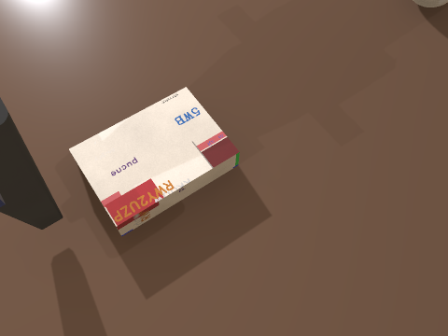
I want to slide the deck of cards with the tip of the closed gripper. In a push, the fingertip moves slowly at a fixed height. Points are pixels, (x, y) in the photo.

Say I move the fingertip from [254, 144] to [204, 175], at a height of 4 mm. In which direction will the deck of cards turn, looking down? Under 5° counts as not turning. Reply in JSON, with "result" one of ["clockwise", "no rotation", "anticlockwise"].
{"result": "clockwise"}
